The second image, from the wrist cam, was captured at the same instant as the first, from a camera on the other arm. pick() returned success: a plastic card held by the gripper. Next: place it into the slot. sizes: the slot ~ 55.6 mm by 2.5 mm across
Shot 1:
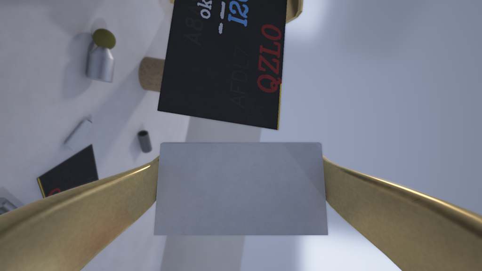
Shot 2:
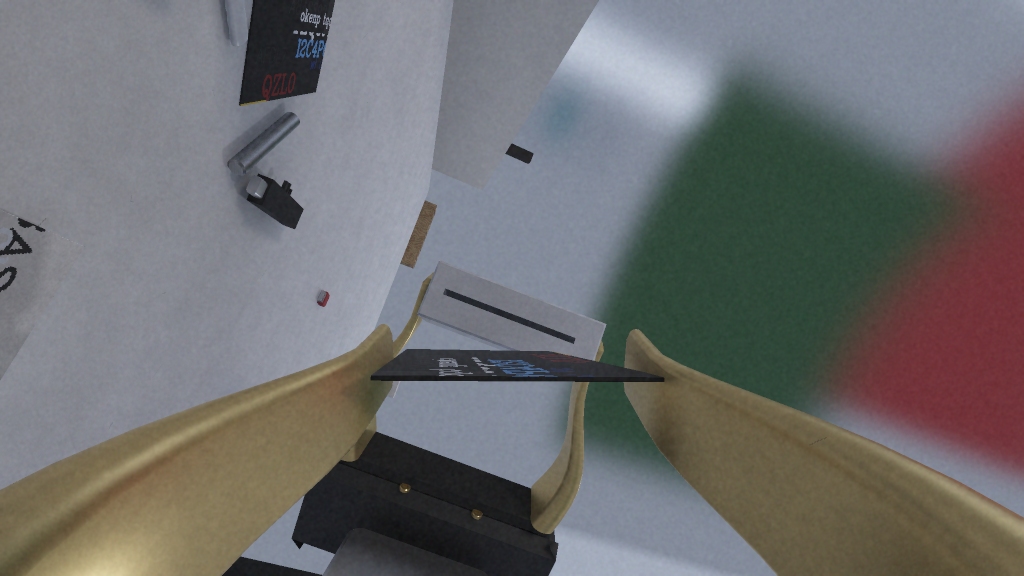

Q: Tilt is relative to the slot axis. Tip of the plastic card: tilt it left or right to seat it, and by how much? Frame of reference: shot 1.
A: Right by 5°
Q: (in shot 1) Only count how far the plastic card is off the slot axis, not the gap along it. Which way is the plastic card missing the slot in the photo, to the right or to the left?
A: It's missing it to the left.
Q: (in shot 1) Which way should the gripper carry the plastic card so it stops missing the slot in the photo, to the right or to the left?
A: It should carry it to the right.
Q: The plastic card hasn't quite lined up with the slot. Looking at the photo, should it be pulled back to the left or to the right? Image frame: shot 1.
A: It should be pulled back to the right.
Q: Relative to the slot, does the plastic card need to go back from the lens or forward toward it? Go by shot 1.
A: Back from the lens, 17 mm.
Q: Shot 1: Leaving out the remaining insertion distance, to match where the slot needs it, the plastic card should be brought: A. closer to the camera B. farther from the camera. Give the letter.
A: B
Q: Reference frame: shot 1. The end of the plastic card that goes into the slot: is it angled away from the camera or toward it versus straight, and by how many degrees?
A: Away from the camera, 2°
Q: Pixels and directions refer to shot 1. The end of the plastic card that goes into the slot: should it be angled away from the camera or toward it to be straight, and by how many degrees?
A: Toward the camera, 2°
